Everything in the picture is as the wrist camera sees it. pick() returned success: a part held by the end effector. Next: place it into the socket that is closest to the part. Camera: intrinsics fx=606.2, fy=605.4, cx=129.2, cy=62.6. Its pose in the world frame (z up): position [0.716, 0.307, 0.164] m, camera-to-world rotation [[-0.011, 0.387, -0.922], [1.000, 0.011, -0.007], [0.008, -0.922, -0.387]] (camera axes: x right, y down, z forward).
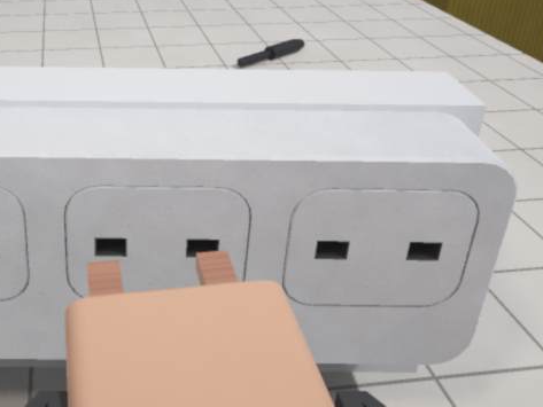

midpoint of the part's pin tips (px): (157, 262)
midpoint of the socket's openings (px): (156, 247)
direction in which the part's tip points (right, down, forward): [-0.13, -0.46, 0.88]
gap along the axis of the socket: 20 mm
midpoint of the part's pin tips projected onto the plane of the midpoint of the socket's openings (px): (154, 203)
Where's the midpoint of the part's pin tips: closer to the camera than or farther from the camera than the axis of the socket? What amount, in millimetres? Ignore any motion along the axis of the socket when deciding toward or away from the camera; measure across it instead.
closer, 13 mm
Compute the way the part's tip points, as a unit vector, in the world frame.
[-0.99, -0.14, 0.08]
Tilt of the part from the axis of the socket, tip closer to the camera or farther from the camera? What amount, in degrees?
closer, 5°
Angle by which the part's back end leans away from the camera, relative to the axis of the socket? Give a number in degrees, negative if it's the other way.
5
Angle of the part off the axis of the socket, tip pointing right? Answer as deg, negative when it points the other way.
-8
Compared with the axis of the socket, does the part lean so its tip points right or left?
left
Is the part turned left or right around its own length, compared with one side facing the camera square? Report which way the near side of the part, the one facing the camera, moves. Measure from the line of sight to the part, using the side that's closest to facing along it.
right
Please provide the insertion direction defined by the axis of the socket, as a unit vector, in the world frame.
[-1.00, 0.00, 0.00]
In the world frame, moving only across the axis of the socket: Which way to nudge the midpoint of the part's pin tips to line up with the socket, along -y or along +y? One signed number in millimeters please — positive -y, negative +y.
-1
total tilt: 9°
